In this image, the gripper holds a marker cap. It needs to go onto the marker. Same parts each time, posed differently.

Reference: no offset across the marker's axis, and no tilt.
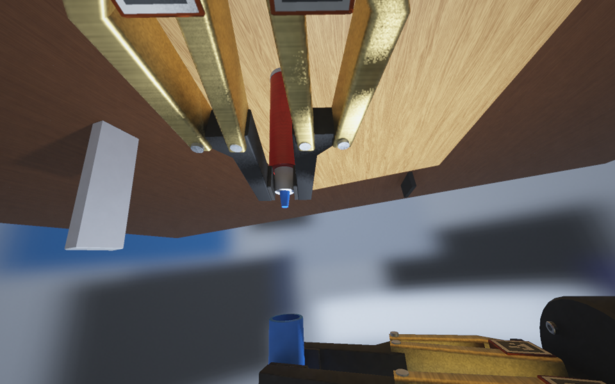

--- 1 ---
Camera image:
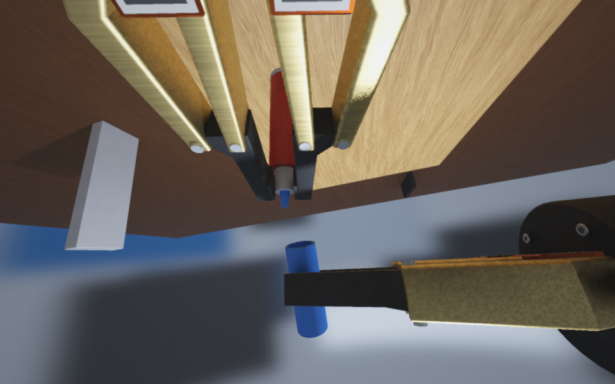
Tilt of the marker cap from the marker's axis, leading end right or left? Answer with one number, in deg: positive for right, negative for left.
-7

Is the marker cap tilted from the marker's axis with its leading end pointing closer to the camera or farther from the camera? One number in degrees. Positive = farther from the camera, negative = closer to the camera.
-18

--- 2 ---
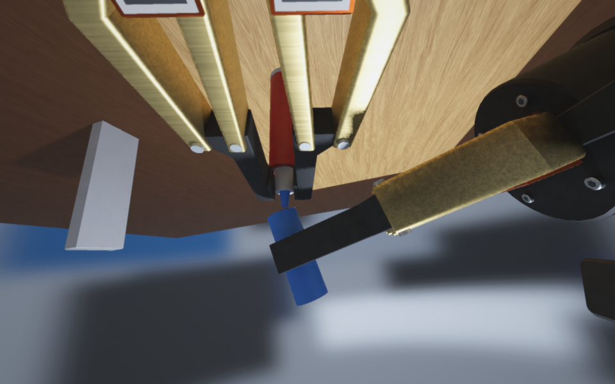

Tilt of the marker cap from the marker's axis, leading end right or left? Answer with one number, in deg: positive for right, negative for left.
-19

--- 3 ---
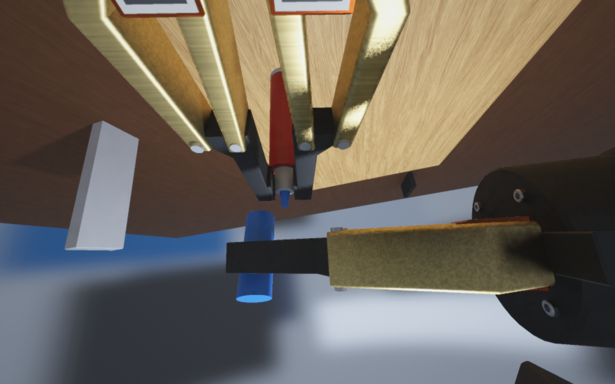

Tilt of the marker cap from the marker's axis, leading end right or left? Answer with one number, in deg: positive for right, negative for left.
2

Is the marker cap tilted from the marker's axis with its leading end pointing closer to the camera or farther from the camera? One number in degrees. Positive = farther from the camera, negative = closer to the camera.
19

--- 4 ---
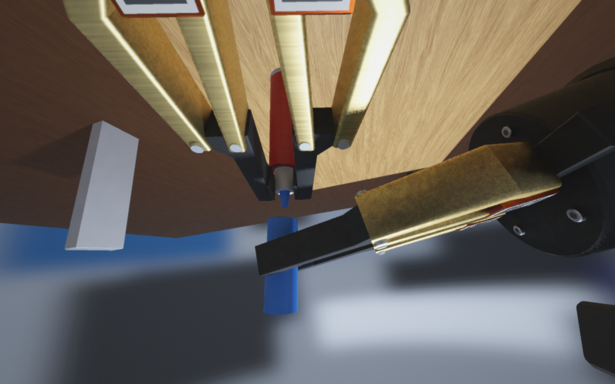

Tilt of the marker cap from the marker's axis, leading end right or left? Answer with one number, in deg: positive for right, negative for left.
2

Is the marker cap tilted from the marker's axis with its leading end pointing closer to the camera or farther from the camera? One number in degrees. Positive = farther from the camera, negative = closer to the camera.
-1

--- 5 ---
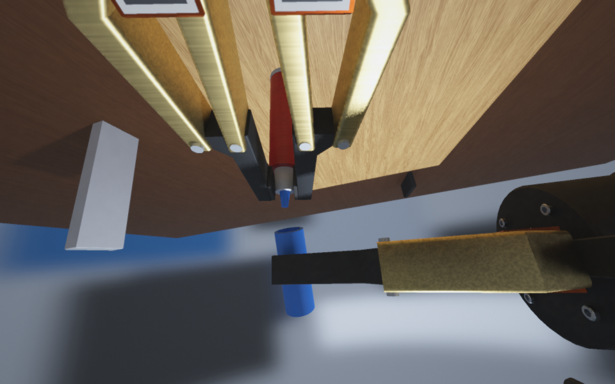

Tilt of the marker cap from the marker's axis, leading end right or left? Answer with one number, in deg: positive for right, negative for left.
-8

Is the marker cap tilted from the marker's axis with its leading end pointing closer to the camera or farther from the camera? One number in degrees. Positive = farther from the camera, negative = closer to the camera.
-18

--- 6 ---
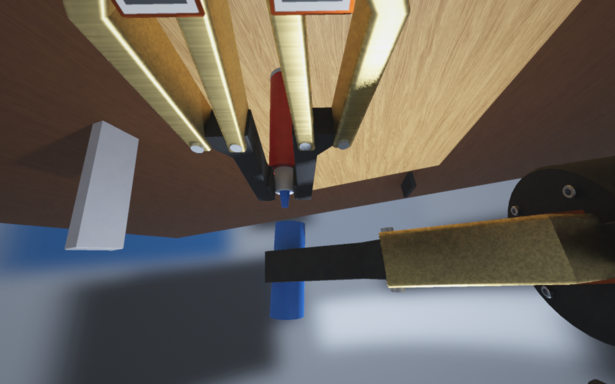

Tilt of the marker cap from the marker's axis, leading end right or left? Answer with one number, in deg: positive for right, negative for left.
3

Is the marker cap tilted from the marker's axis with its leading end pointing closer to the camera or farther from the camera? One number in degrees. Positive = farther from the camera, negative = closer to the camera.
0

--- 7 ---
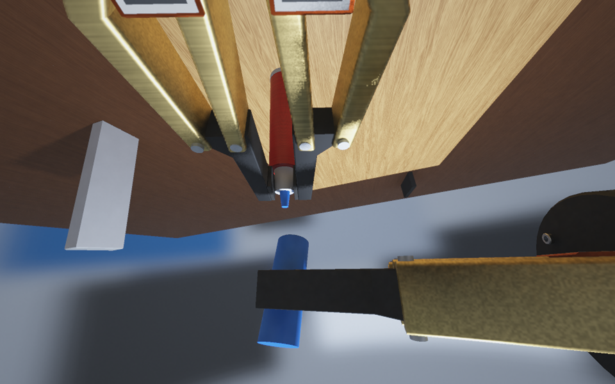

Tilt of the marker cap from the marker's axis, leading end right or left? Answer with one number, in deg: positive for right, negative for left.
9

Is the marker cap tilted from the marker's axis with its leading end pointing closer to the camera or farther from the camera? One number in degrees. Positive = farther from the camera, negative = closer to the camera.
21
